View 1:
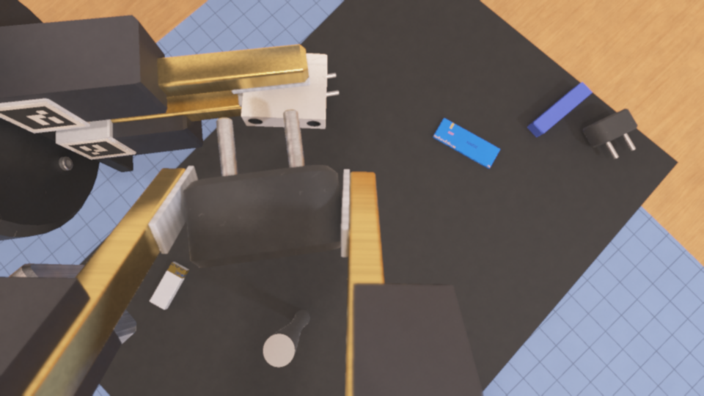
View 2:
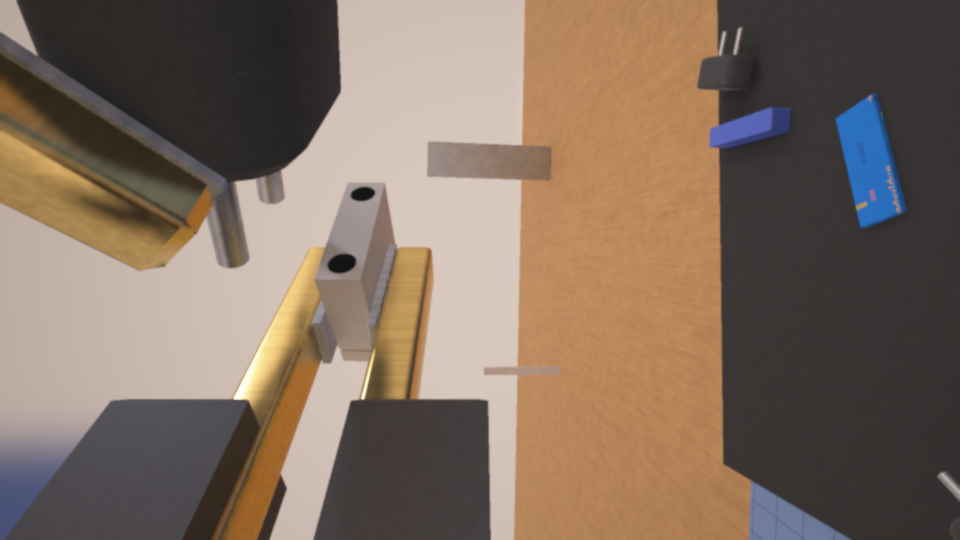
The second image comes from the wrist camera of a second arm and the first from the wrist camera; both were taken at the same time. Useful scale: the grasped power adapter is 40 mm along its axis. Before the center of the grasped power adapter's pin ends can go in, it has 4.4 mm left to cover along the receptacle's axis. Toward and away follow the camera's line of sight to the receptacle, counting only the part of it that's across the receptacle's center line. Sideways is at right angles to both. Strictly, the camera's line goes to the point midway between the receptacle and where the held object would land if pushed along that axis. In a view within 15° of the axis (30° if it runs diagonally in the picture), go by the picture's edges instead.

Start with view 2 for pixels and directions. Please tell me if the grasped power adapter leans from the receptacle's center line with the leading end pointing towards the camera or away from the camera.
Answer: Towards
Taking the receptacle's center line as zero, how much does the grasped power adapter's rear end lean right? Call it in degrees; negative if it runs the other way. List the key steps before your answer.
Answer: Leading end at (255, 228)
30 mm back along its center line: (219, 27)
If it were straight, that would be at (170, 36)
The difference has a component of 48.5 px right
At about 8.85 px/mm, that's 48.5 / 8.85 = 5.5 mm
Its rear end leans asin(5.5 / 30) = 11° that way, so its leading end points left
Answer: 11
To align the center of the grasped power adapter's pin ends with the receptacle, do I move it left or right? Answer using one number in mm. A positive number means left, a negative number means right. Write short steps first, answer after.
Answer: Leading end at (255, 228), receptacle at (353, 225)
Gap along the axis ≈ 4.4 mm
Pushed straight in, it lands at (263, 247)
Its miss has a component of 91.9 px left
Scale that way ≈ 6.0 px/mm
Offset = 91.9 / 6.0 = 15.3 mm
Answer: -15.3
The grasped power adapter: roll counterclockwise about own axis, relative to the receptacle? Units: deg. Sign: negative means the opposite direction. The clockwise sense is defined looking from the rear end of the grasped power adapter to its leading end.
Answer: 3
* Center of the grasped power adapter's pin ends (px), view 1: (257, 115)
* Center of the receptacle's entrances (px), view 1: (284, 122)
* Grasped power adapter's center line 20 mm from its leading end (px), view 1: (265, 184)
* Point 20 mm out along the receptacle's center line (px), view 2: (327, 123)
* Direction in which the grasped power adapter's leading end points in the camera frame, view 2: [-0.13, 0.80, 0.59]
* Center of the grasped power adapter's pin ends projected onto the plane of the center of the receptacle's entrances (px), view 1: (258, 101)
